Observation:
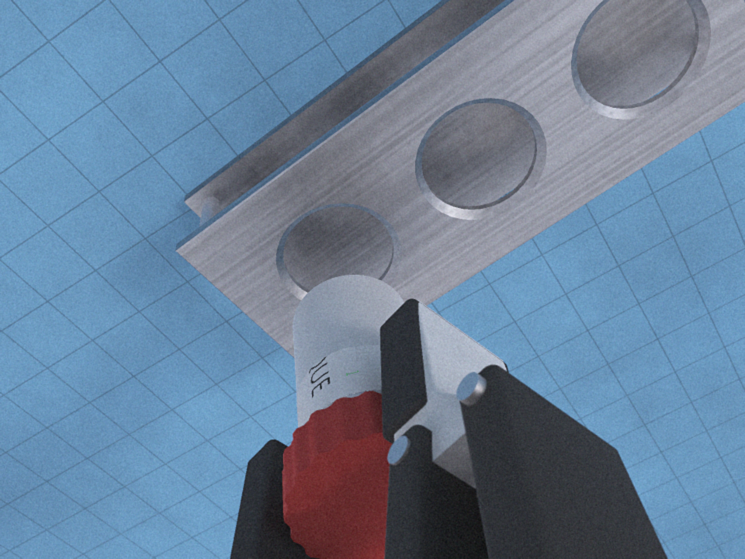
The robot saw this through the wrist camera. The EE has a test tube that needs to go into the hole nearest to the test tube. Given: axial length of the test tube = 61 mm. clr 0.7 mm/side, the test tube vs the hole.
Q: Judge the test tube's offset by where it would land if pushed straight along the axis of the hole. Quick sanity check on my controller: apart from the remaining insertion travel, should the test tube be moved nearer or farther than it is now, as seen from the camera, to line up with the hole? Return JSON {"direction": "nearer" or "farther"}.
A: {"direction": "nearer"}

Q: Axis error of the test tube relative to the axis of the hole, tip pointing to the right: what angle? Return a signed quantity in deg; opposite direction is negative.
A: -1

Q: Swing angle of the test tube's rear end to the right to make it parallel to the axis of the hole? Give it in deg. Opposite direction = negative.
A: -1

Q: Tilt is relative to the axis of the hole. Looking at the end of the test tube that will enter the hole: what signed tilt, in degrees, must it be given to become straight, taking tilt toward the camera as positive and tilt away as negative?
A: 4°

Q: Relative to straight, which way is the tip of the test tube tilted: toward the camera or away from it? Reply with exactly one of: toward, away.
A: away

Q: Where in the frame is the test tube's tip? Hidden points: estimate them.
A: [350, 322]

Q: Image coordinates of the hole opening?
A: [339, 258]

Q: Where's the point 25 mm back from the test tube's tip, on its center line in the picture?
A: [361, 385]

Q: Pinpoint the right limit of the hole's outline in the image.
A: [394, 251]

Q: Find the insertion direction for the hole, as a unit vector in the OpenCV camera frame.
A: [-0.11, -0.57, 0.82]

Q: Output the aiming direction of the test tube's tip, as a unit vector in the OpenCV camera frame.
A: [-0.12, -0.51, 0.85]

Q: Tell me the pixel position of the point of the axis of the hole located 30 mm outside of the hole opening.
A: [348, 327]

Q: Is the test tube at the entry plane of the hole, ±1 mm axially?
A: no

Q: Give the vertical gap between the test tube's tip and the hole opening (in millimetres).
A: 22.8

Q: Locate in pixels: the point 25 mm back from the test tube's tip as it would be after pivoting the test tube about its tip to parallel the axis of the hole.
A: [360, 390]

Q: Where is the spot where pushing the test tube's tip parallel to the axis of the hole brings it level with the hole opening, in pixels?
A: [343, 271]

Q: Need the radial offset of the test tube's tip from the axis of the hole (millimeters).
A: 4.2
